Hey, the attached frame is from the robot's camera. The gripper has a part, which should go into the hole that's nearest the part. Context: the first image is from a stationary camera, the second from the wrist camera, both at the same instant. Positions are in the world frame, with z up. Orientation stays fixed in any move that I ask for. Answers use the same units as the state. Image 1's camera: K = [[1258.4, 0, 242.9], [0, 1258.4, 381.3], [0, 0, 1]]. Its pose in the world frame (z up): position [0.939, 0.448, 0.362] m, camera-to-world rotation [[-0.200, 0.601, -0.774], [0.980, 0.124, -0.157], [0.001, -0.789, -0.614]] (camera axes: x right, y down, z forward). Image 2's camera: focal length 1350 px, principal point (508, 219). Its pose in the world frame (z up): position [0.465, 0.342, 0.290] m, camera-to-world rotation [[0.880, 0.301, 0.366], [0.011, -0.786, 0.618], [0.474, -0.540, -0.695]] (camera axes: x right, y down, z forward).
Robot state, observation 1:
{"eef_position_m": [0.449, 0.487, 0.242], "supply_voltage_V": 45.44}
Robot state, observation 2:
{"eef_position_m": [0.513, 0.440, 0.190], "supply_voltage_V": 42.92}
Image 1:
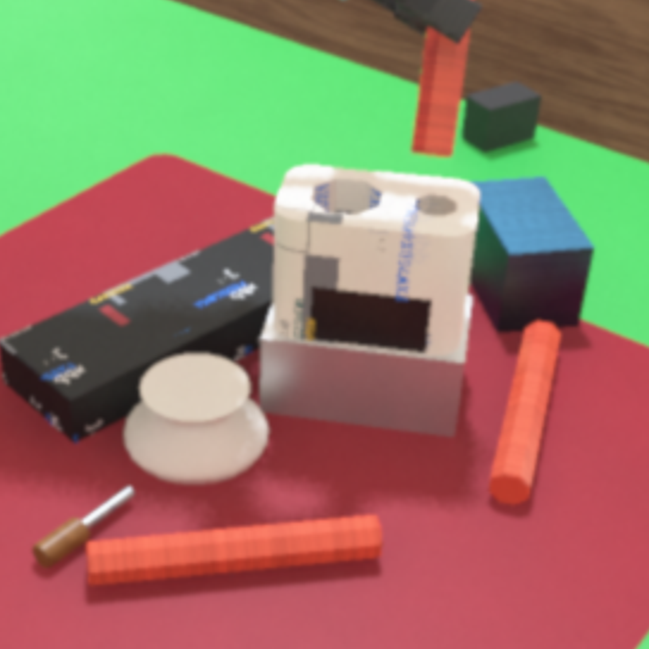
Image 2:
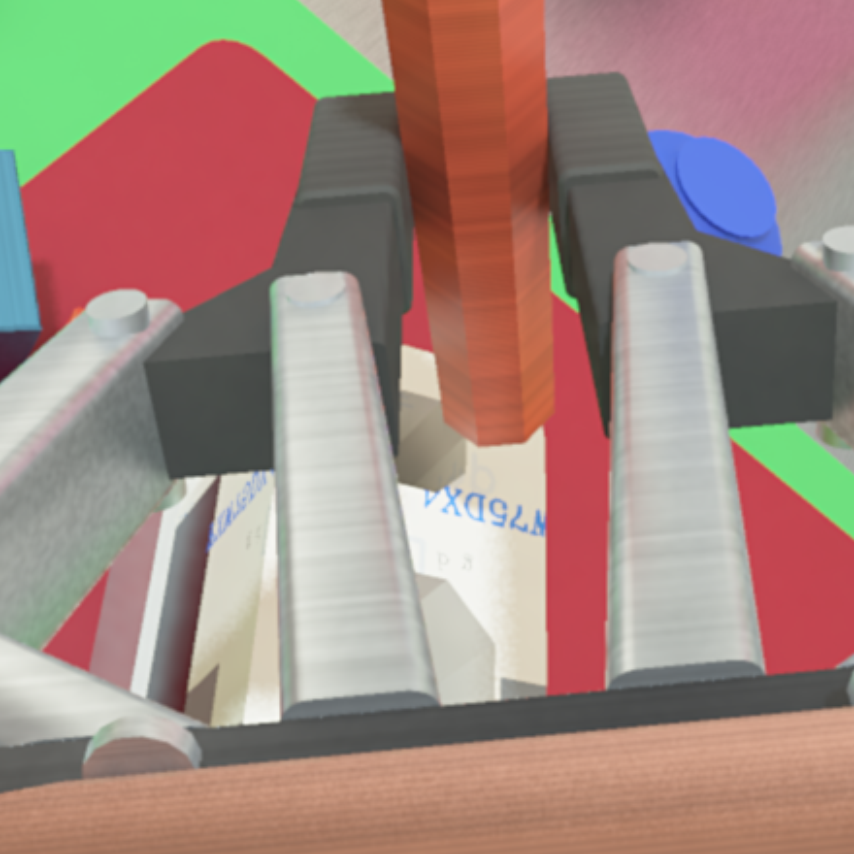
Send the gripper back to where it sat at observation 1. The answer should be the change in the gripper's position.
[-0.064, 0.047, 0.052]

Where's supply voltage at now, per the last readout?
42.92 V

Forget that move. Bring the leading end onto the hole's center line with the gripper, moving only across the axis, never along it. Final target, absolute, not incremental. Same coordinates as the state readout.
[0.511, 0.443, 0.190]

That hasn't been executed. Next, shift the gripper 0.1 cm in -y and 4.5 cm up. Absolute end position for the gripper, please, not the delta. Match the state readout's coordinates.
[0.513, 0.439, 0.235]
